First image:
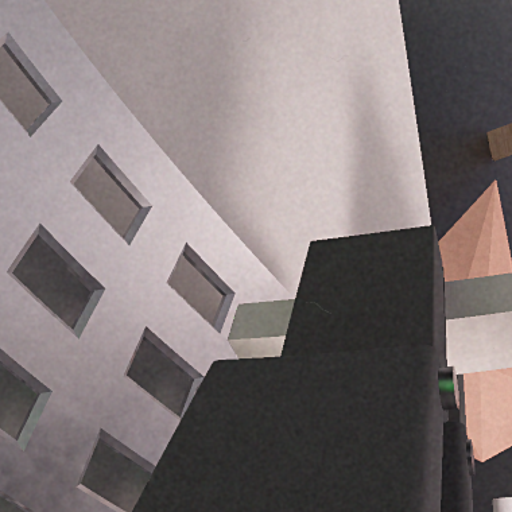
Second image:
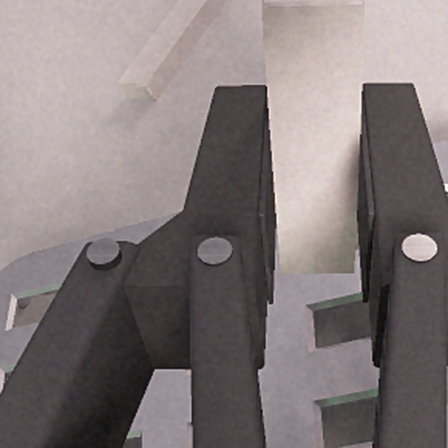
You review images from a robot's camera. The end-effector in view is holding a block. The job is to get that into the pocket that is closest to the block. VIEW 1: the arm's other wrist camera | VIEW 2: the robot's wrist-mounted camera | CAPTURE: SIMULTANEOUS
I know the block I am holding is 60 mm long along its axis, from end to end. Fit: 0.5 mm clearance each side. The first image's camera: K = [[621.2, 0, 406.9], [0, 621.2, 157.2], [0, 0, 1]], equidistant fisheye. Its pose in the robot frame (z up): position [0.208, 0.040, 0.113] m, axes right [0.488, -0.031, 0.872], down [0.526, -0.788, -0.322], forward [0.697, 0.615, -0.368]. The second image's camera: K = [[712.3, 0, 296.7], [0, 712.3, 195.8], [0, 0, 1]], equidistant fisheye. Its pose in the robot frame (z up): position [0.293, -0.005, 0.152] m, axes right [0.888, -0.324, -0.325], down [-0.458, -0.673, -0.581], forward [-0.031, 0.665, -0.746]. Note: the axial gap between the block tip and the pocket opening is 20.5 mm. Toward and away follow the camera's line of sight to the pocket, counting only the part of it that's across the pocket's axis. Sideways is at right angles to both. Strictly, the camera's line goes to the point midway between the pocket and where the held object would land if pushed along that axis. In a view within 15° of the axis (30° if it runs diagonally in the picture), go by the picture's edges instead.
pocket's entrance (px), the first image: [165, 376]
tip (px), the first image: [245, 347]
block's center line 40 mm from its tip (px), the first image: [464, 327]
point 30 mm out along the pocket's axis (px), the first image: [279, 356]
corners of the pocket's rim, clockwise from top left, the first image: [147, 334], [198, 378], [184, 417], [130, 374]
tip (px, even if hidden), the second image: [317, 258]
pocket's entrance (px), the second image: [345, 319]
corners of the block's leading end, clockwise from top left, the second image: [283, 244], [350, 243], [352, 272], [283, 273]
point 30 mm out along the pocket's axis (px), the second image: [302, 249]
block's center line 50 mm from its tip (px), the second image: [313, 47]
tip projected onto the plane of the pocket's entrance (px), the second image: [344, 305]
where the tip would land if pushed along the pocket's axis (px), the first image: [172, 362]
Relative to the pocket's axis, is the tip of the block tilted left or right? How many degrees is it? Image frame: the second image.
left, 19°
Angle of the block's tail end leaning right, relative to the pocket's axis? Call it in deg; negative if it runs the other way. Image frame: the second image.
19
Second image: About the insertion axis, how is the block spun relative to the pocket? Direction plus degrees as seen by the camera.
CW 3°
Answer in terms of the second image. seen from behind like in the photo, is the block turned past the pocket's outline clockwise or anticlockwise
clockwise
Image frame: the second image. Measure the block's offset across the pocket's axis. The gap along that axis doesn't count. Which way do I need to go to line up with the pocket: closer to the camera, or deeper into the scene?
Closer to the camera.
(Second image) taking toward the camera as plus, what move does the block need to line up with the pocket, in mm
+3.5 mm
